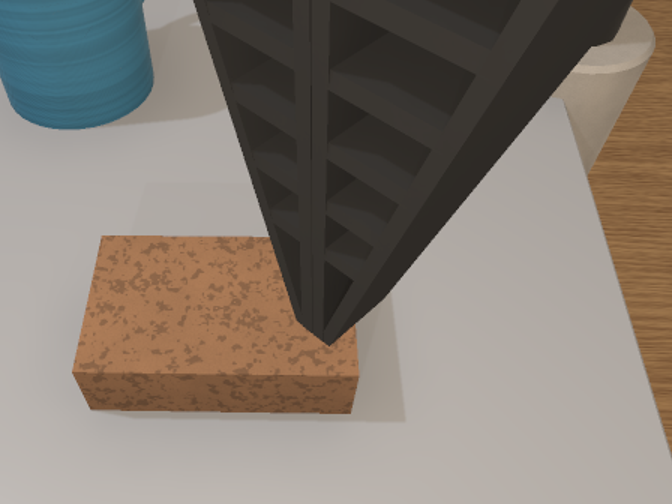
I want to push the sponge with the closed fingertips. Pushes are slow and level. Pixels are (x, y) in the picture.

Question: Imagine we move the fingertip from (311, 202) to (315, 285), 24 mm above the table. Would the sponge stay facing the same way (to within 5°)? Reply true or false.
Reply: false
